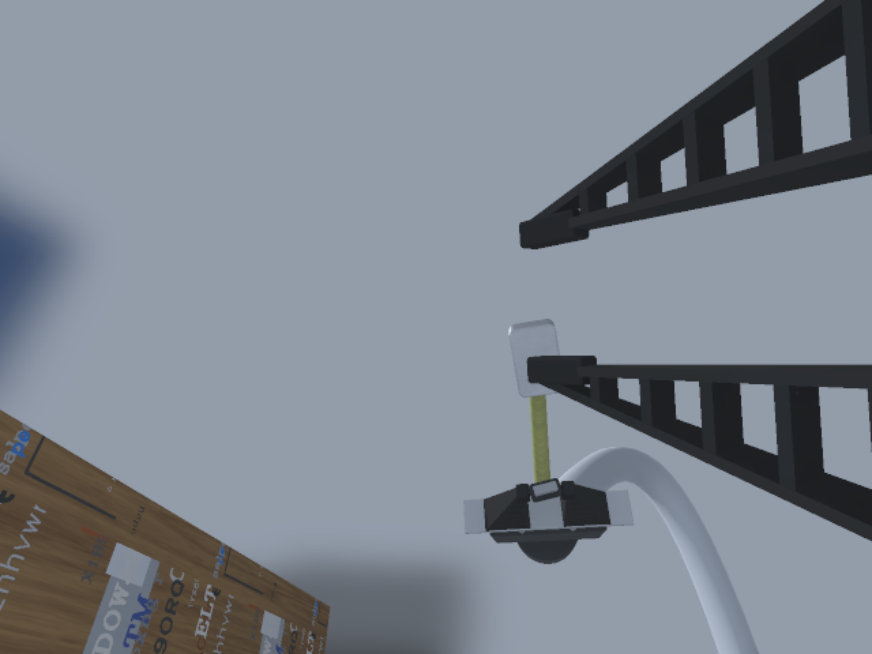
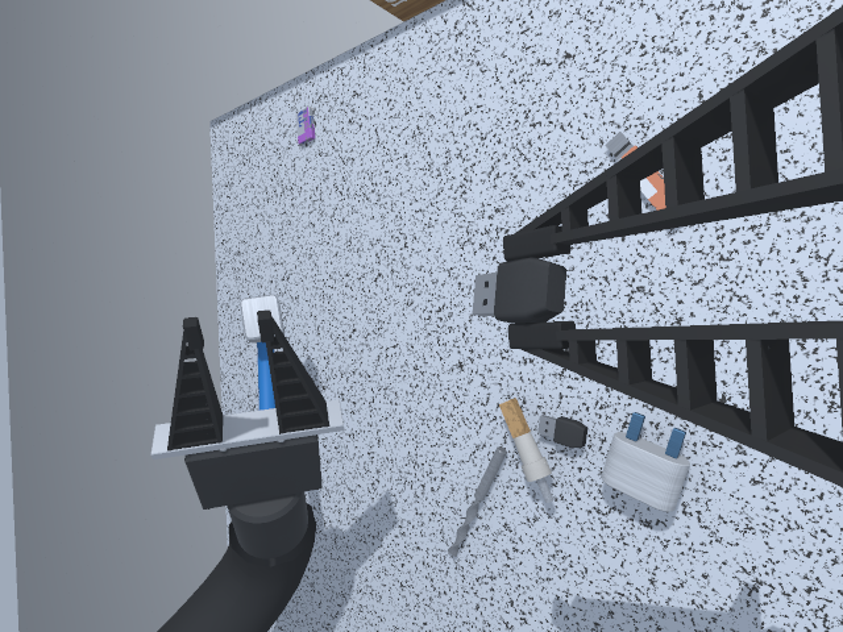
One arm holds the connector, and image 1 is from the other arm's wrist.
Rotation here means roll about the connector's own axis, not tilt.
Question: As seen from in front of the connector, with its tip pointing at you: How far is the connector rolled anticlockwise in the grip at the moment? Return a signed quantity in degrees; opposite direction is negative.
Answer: +10
